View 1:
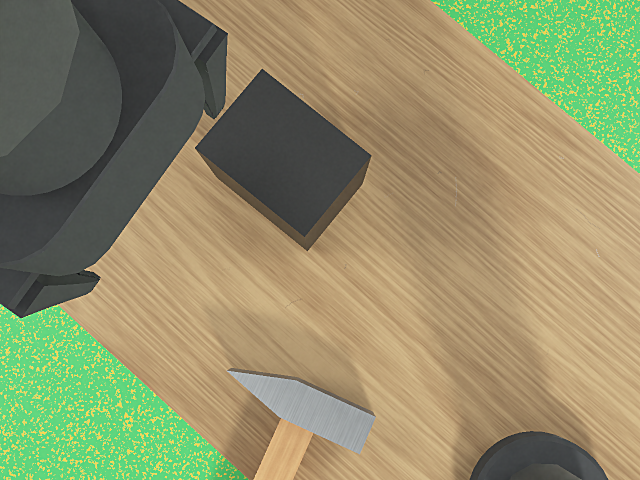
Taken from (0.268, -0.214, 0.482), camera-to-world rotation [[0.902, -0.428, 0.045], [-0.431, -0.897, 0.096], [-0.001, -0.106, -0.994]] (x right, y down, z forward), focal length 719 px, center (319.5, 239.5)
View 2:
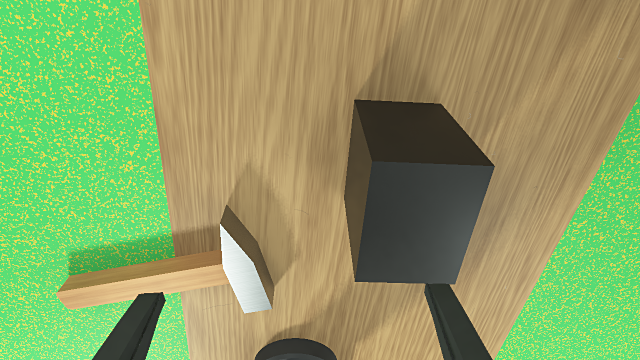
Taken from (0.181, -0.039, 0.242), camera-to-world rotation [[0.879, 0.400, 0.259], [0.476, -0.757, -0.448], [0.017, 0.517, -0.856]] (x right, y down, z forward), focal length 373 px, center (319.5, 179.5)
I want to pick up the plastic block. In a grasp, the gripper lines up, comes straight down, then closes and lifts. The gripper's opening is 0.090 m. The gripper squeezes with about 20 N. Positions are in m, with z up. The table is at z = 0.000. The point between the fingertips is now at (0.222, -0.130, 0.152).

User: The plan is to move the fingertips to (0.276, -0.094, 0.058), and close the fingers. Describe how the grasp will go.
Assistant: It's held firmly, and lifts cleanly.
